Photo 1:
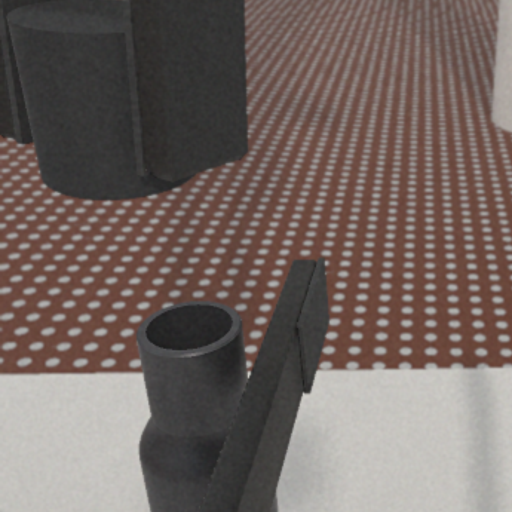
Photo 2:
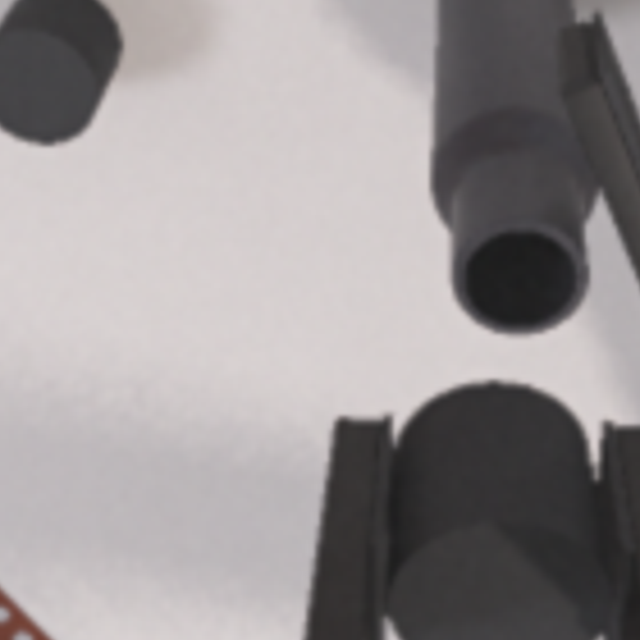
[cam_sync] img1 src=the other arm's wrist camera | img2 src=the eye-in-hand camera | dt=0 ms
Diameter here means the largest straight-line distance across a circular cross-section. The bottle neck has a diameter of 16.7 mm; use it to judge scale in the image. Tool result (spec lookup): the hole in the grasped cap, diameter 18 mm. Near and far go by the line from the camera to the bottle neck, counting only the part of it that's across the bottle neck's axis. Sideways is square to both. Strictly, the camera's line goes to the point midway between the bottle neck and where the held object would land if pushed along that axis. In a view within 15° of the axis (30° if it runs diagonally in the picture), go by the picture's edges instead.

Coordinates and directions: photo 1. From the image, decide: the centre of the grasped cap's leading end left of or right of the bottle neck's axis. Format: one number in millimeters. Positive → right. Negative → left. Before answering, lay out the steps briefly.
Leading end at (123, 170), bottle neck at (189, 326)
Gap along the axis ≈ 28.7 mm
Pushed straight on, it lands at (152, 334)
Its miss has a component of 38.5 px left
Scale that way ≈ 6.54 px/mm
Offset = 38.5 / 6.54 = 5.9 mm
Answer: -5.9

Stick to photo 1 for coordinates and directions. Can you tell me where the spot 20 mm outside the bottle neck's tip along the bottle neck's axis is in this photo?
(174, 218)

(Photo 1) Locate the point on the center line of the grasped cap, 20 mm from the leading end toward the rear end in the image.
(101, 31)

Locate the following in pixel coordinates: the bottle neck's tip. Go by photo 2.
(520, 279)

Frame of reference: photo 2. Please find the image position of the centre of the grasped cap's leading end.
(491, 459)

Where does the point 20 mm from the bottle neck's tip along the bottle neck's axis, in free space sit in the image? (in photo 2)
(525, 376)

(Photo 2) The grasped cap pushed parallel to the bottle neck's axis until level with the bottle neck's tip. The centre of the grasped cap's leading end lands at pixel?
(488, 311)
